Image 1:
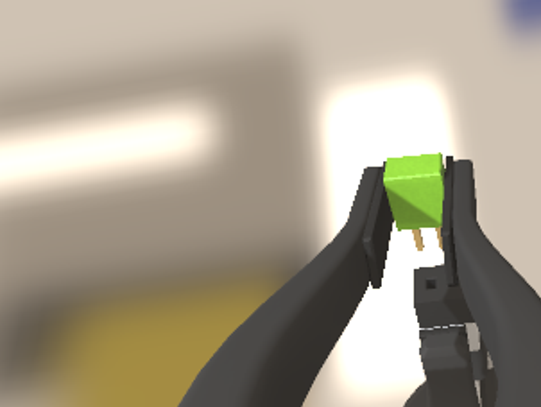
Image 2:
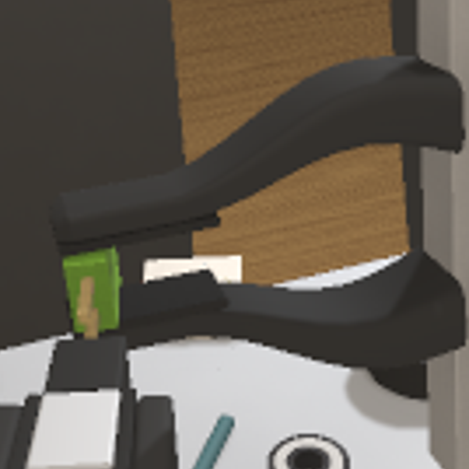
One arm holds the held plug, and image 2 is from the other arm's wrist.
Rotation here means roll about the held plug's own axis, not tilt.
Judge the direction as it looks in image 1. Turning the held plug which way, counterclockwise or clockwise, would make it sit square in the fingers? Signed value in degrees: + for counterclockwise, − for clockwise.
0
